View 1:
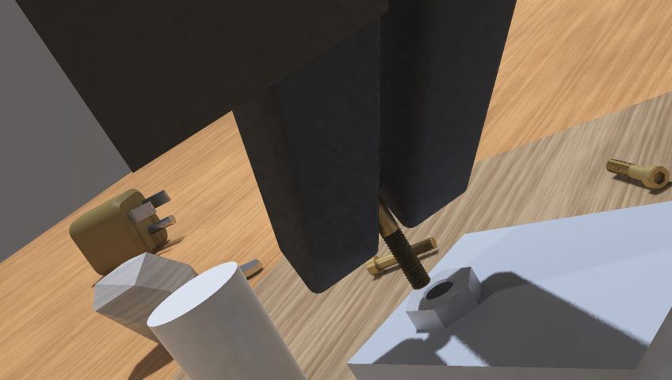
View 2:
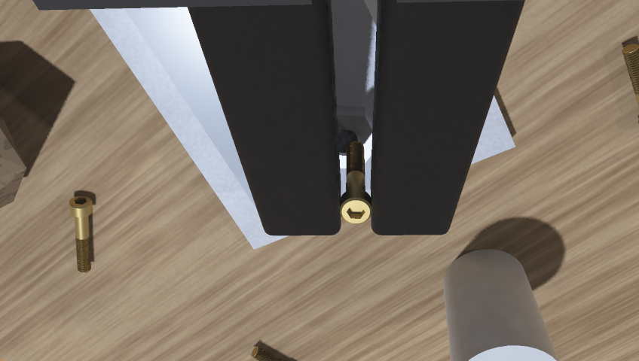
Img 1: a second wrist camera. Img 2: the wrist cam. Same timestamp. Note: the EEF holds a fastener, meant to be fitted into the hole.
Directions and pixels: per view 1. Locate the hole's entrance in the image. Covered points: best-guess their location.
(438, 288)
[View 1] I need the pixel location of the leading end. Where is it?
(422, 284)
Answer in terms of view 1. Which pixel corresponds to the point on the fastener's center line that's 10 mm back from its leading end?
(387, 227)
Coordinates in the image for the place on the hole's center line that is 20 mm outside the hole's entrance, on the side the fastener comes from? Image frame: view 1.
(369, 174)
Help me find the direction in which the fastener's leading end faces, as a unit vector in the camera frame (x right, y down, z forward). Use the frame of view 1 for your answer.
[0.51, 0.83, 0.22]
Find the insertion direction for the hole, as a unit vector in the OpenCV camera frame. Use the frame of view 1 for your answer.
[0.51, 0.83, 0.22]
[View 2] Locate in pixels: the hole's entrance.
(344, 142)
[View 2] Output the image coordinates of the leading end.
(355, 148)
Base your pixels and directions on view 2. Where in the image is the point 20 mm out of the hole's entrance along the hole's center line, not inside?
(343, 209)
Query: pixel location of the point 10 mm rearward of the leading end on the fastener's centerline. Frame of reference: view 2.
(355, 180)
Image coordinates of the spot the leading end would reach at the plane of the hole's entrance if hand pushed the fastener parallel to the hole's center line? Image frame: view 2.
(355, 142)
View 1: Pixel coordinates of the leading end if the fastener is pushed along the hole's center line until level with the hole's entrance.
(429, 295)
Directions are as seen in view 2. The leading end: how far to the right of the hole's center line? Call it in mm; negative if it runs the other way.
+1.7
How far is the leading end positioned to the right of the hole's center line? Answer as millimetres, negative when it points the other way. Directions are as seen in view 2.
+1.7
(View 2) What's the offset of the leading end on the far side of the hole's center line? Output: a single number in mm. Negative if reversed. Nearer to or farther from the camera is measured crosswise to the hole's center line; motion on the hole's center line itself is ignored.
0.0
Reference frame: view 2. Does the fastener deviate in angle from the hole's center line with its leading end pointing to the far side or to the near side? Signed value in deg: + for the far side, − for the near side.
0
